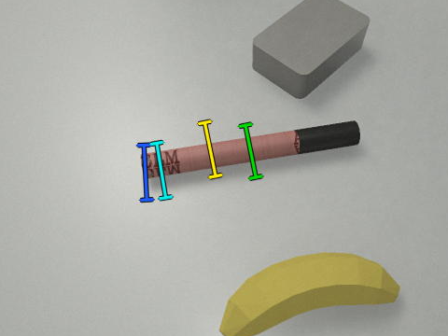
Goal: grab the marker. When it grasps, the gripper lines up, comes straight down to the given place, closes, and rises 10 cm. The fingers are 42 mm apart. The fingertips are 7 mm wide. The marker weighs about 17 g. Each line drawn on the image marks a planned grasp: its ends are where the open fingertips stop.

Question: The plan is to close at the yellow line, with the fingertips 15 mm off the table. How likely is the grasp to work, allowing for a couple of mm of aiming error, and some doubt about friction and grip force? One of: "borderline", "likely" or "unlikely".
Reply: unlikely
